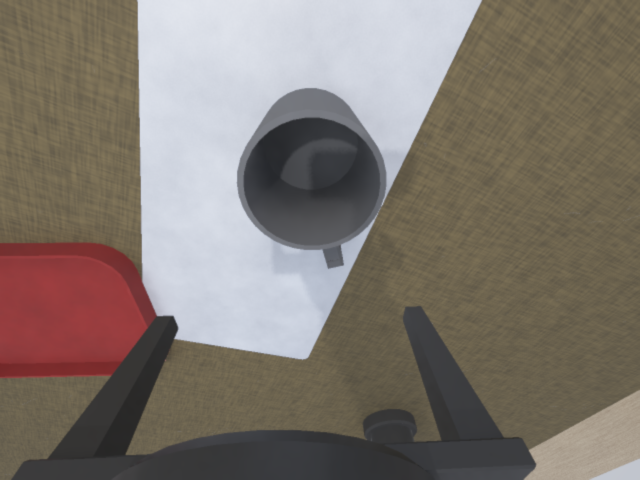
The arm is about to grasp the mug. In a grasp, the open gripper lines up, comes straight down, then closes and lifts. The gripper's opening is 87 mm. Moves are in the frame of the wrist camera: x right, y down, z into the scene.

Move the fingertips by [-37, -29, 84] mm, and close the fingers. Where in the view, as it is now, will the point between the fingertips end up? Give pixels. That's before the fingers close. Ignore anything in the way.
[248, 240]

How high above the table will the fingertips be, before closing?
76 mm

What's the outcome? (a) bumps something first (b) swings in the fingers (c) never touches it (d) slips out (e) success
a

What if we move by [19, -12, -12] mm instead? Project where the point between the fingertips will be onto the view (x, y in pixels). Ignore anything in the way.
[342, 291]

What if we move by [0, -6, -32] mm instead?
[278, 324]

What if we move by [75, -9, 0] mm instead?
[487, 292]

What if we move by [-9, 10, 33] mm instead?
[279, 319]

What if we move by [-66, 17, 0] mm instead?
[118, 360]

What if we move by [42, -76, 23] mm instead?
[386, 138]

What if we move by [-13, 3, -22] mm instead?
[241, 344]

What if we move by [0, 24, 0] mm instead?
[290, 379]
